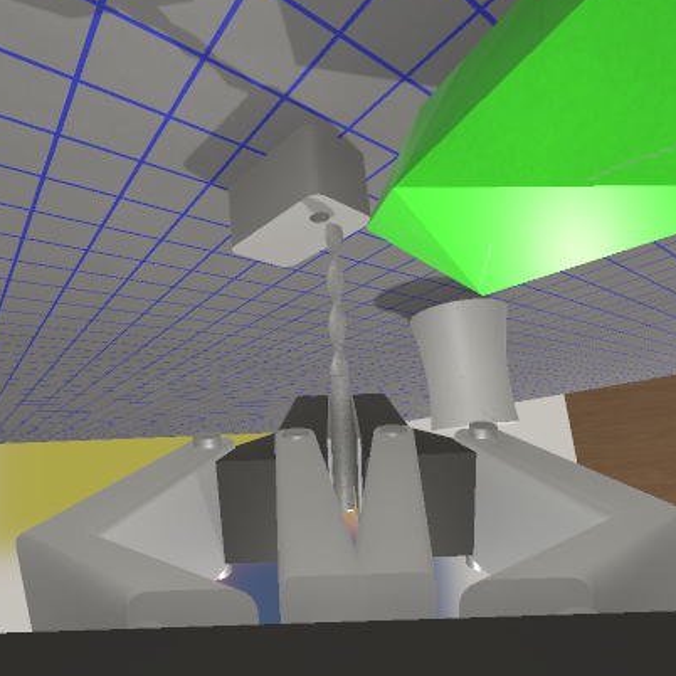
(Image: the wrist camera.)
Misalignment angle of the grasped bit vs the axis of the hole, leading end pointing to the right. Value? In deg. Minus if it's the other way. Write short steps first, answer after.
Leading end at [333, 225]
50 mm back along its center line: [341, 421]
If it were straight, that would be at [354, 420]
The difference has a component of 13.1 px to the left
At about 4.21 px/mm, that's 13.1 / 4.21 = 3.1 mm
Its rear end leans asin(3.1 / 50) = 4° that way, so its leading end points to the right
Answer: 4
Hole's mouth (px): [319, 217]
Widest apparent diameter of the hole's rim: 20 px
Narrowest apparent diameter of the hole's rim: 10 px
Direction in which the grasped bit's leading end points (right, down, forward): [-0.03, -0.99, 0.16]
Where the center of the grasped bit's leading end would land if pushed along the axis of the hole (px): [332, 216]
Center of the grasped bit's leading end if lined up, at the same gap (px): [320, 226]
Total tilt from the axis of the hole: 4°
